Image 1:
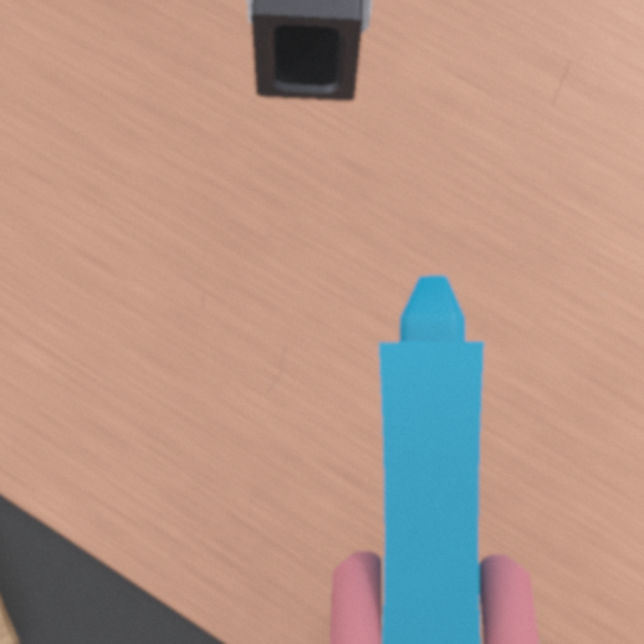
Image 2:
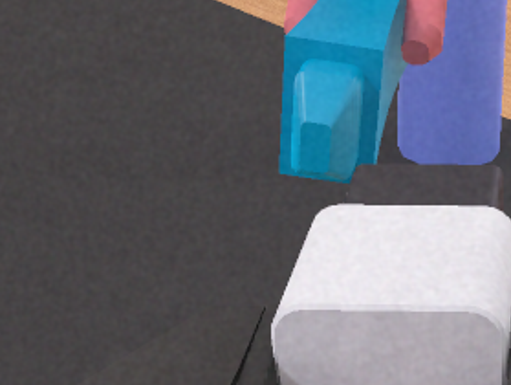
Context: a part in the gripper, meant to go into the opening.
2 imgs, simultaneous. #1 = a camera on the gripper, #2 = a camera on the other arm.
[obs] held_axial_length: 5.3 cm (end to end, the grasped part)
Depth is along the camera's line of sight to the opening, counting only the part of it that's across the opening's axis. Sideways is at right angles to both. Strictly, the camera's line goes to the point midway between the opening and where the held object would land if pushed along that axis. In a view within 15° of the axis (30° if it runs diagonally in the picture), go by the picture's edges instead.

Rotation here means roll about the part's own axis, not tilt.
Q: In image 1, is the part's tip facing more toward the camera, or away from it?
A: Away
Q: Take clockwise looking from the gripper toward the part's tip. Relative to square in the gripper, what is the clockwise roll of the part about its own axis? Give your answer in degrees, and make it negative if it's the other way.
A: -6
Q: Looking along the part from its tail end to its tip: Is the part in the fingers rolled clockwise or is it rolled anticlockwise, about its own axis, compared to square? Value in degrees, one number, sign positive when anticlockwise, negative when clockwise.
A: 6
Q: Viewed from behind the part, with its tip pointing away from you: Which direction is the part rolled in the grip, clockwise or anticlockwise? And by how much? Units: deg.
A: Anticlockwise, 6 deg
